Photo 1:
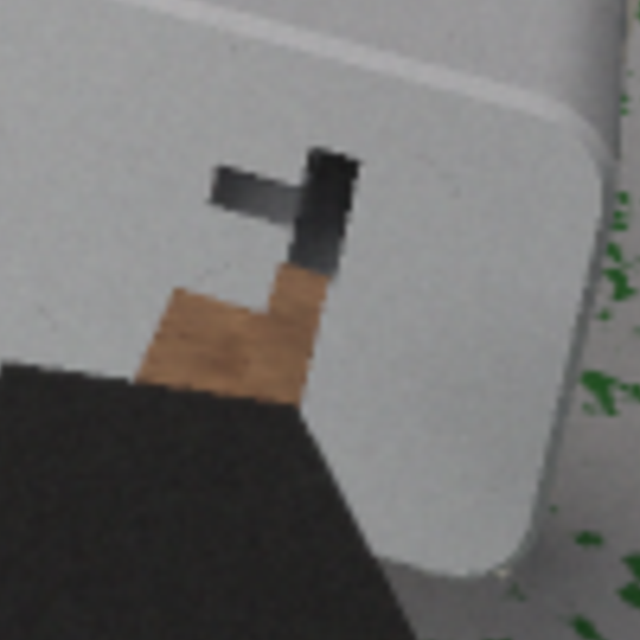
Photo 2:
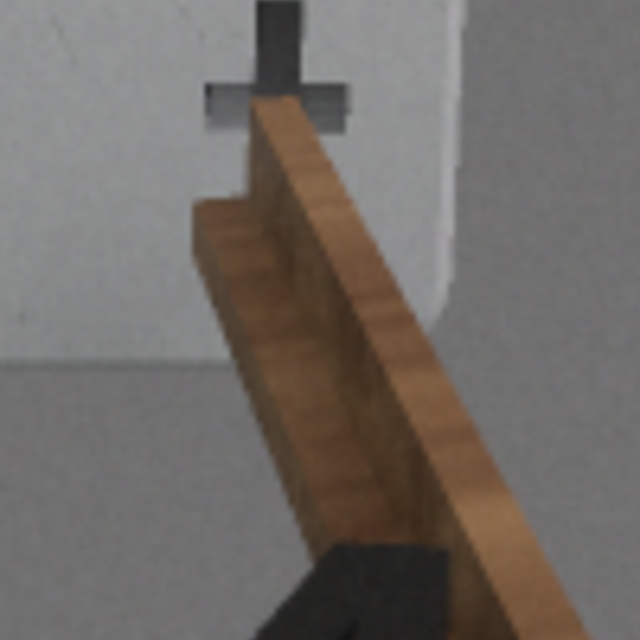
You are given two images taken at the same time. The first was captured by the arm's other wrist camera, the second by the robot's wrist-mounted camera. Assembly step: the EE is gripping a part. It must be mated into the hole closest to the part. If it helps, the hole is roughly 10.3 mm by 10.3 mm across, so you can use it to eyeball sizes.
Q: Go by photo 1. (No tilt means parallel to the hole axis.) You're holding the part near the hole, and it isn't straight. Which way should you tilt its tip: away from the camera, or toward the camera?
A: toward

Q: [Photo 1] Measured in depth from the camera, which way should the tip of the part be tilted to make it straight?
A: Toward the camera

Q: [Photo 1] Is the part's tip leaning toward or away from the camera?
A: It's leaning away from the camera.
